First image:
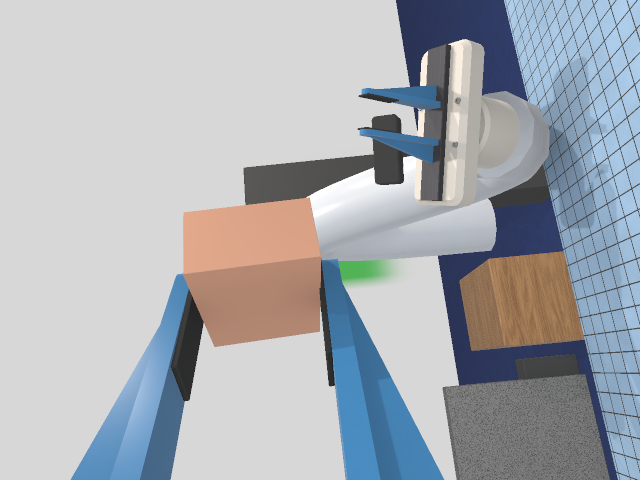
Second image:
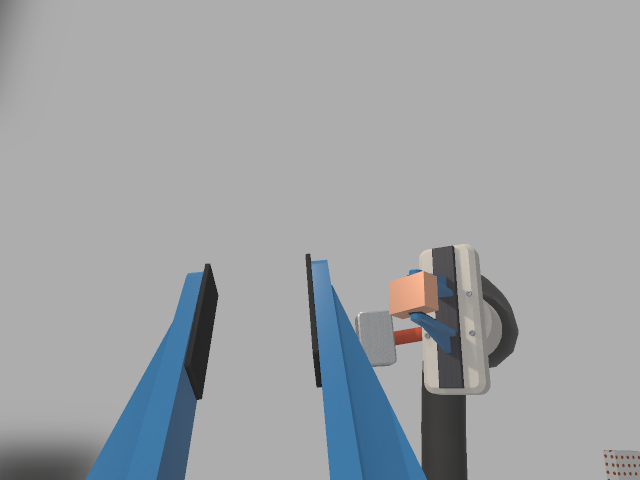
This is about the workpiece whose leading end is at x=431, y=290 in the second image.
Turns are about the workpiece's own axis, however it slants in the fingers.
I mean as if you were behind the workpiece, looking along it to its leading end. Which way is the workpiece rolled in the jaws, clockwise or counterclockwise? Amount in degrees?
4° counterclockwise
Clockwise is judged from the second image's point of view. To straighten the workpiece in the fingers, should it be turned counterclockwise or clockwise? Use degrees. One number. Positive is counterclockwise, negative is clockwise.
4
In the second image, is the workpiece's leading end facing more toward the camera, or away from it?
Toward
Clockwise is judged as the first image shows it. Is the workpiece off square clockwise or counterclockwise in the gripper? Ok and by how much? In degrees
4° counterclockwise
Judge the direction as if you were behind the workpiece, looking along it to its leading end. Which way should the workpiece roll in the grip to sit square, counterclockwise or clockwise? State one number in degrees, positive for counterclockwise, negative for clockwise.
-4
